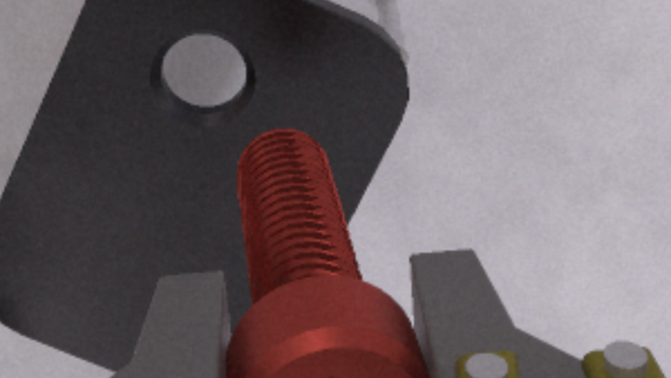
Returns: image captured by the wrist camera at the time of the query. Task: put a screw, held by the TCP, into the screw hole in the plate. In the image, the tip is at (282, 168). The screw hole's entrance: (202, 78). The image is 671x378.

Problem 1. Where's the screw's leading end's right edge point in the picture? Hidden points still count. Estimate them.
(323, 171)
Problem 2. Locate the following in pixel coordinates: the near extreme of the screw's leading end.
(287, 129)
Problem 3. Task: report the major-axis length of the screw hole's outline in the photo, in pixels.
86 px
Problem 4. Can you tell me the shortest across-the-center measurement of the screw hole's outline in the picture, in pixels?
79 px
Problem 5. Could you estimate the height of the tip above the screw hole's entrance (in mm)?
29.6 mm
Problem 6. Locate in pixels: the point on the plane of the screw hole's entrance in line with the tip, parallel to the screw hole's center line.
(286, 92)
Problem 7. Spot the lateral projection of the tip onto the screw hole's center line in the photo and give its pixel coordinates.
(186, 152)
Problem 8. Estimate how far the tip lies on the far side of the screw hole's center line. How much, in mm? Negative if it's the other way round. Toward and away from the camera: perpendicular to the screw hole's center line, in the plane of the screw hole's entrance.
0.7
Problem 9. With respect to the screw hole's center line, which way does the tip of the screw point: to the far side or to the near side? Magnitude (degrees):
far side, 2°
